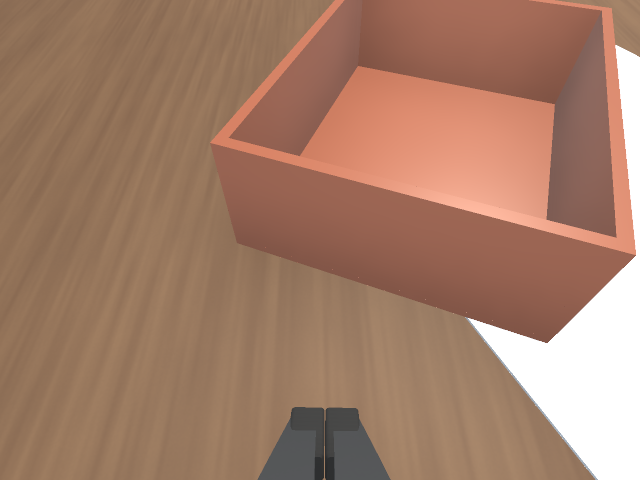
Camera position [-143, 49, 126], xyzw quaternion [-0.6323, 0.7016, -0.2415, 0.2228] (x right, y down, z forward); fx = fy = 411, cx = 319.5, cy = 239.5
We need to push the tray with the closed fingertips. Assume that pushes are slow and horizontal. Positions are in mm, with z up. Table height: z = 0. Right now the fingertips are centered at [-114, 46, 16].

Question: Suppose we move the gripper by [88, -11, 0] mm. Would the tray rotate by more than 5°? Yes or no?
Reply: Yes
